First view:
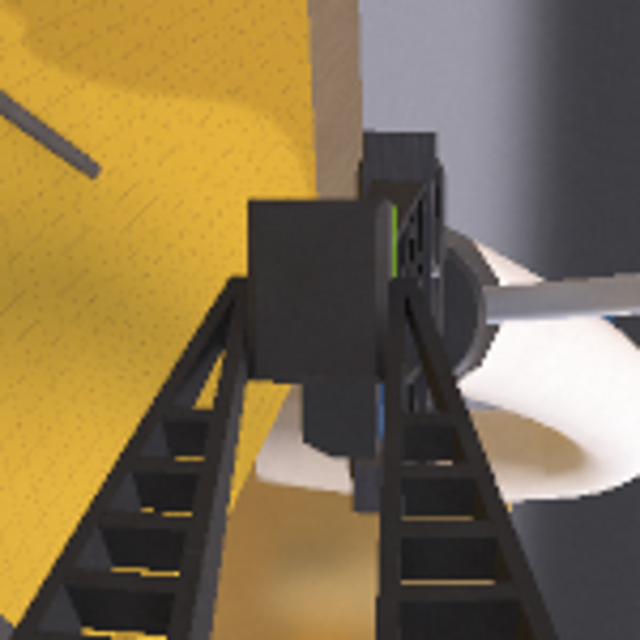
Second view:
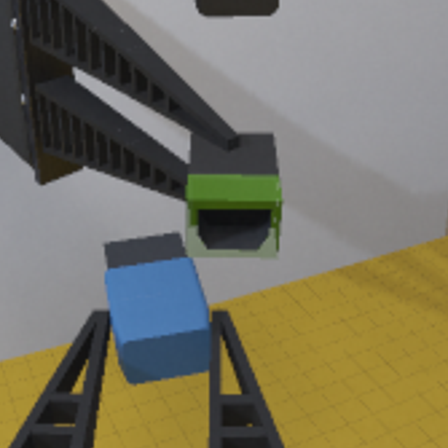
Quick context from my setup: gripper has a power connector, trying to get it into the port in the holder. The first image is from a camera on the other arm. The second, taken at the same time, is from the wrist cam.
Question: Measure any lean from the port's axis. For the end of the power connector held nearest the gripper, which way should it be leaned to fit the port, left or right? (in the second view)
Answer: left

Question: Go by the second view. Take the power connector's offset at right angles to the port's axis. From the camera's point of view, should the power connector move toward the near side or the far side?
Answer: Toward the near side.

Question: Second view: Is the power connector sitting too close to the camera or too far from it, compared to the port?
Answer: Too far

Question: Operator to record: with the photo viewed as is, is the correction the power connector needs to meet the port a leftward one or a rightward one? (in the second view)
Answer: Rightward
